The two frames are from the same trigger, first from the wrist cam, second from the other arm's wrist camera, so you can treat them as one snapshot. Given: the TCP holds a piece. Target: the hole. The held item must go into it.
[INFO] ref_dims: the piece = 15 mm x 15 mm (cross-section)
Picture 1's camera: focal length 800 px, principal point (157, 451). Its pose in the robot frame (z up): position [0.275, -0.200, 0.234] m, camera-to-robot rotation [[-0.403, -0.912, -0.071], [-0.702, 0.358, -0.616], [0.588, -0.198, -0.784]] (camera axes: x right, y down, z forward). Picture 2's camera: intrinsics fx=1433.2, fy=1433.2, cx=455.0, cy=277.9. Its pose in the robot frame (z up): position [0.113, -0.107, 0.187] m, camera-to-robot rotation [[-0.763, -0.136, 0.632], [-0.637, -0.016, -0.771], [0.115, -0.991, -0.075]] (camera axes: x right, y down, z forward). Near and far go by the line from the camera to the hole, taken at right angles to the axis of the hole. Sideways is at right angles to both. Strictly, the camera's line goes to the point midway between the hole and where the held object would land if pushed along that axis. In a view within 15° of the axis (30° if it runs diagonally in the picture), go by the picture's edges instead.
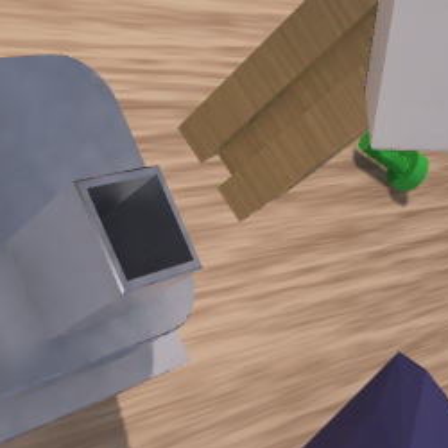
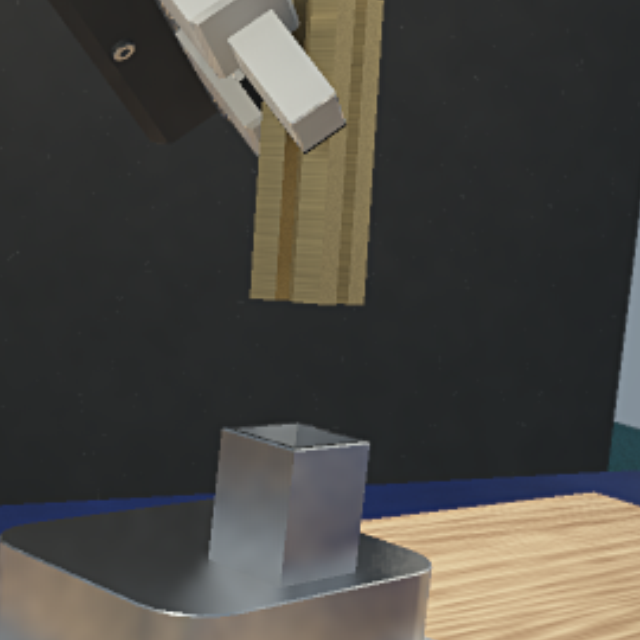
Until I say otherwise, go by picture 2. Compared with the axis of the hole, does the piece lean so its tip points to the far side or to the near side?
Near side
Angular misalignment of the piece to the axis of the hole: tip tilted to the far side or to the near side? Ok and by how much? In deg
Near side, 4°
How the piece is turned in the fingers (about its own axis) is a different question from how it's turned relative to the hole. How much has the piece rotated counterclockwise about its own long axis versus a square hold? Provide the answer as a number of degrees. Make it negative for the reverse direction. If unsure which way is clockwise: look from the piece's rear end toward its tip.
-25
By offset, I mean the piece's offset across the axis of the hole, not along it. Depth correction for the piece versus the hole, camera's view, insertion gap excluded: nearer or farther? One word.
farther
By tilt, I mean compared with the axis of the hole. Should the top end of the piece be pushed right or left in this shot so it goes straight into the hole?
Right.
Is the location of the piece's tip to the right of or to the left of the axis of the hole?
Left
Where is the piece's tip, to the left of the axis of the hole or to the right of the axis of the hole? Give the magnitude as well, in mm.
Left, 0.6 mm
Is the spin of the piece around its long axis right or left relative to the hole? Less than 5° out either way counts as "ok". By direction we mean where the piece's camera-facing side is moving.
Right
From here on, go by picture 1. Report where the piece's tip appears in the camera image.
(238, 159)
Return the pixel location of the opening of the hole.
(142, 225)
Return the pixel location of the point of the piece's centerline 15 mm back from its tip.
(314, 93)
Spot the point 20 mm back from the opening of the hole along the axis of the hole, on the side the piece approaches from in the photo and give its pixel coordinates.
(219, 169)
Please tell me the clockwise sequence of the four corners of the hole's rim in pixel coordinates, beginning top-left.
(86, 188), (156, 173), (193, 260), (127, 281)
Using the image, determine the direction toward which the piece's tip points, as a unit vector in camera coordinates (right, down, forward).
[-0.57, 0.27, 0.78]
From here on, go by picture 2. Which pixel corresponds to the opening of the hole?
(296, 434)
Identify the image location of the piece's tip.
(307, 301)
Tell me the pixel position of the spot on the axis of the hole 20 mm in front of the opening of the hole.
(308, 328)
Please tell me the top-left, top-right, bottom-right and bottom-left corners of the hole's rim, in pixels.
(235, 428), (297, 423), (357, 440), (295, 447)
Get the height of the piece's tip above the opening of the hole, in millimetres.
25.3 mm
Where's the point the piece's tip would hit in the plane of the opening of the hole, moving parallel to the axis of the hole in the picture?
(292, 436)
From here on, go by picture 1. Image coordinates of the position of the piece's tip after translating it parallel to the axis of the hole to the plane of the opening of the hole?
(136, 233)
